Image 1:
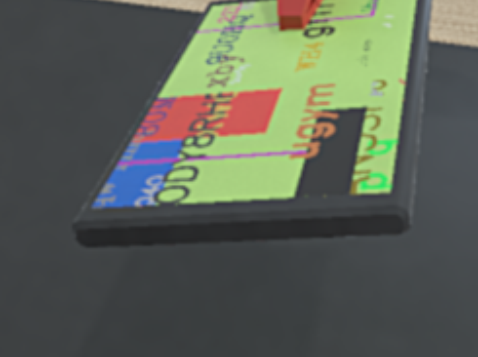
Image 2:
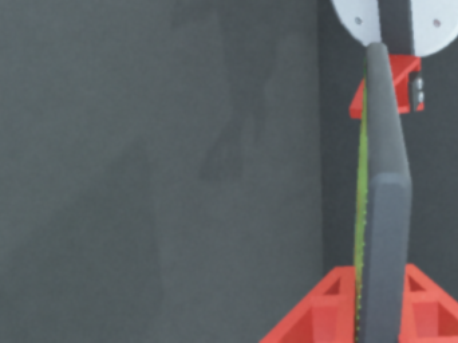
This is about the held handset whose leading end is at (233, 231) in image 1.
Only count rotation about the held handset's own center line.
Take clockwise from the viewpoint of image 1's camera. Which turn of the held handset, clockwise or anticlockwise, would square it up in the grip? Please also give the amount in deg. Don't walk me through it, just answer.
5° clockwise
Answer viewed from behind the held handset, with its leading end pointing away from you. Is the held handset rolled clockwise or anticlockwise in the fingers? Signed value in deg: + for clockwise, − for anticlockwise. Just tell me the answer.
5
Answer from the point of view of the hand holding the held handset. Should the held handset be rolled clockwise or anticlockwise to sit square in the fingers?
anticlockwise
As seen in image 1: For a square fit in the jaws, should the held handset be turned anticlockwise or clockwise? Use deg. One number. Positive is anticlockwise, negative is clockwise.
-5
